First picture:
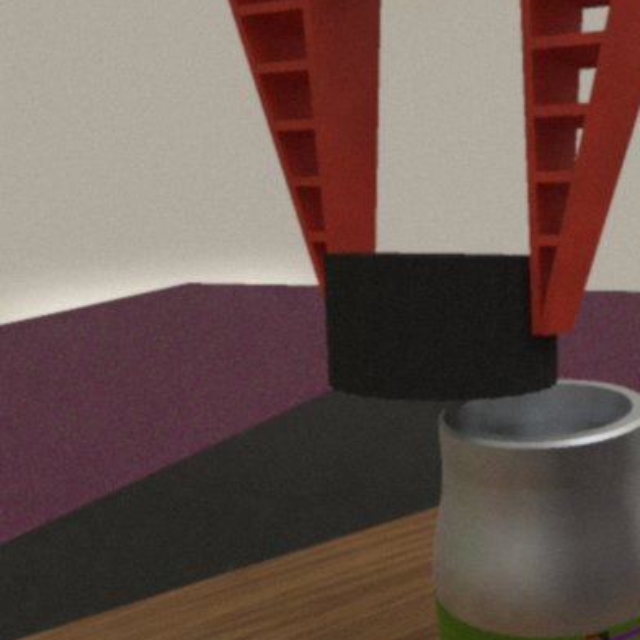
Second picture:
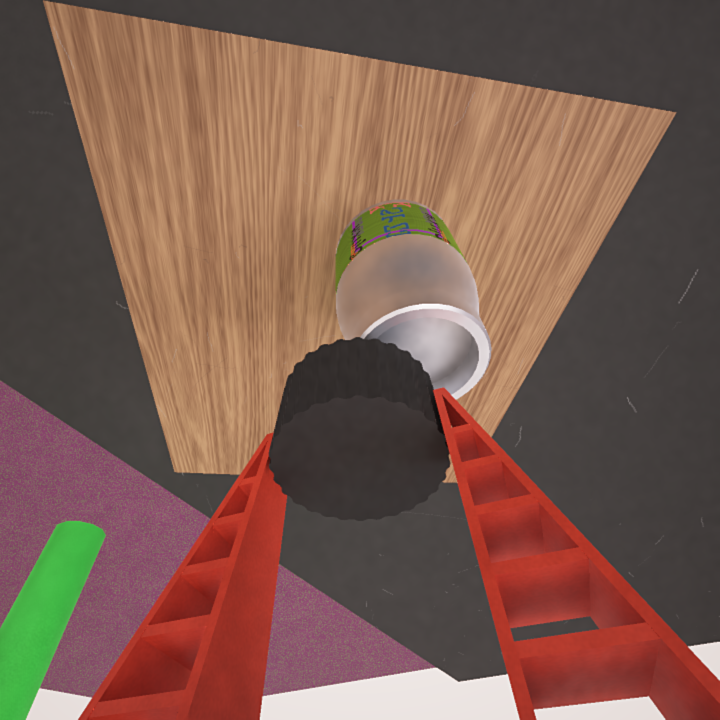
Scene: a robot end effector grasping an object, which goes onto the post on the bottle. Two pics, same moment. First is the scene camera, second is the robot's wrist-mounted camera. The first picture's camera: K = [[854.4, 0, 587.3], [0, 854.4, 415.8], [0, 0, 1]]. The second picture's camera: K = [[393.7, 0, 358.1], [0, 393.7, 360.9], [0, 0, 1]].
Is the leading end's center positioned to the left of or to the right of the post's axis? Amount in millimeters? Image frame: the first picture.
Left, 23.8 mm
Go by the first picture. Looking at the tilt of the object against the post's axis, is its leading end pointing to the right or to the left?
Left
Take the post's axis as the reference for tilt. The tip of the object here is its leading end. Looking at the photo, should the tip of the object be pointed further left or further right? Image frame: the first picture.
It should be pointed further right.
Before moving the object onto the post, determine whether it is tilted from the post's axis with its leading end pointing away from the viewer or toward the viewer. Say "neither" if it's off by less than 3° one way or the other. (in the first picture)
Toward
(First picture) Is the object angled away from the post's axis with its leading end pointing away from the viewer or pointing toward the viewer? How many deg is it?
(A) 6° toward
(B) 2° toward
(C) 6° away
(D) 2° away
A
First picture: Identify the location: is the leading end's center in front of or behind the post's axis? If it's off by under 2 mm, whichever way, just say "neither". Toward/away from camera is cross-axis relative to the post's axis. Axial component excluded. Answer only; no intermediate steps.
Behind
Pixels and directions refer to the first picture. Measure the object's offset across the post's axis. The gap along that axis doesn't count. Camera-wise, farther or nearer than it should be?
Farther
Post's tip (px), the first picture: x=545, y=407
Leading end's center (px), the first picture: x=445, y=381
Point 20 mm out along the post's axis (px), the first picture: x=540, y=326
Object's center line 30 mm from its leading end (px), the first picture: x=443, y=258
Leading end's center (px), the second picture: x=358, y=401
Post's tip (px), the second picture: x=420, y=365
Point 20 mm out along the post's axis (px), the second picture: x=431, y=406
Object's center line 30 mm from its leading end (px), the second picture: x=359, y=464
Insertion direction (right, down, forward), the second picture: [-0.05, -0.65, 0.75]
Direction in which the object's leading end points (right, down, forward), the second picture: [-0.01, -0.56, 0.83]
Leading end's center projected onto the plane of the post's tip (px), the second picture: x=358, y=390
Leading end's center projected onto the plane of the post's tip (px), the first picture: x=447, y=402
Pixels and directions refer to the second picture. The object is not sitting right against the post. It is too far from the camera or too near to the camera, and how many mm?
Too far from the camera, by 8.3 mm.
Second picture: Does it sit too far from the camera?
Yes.
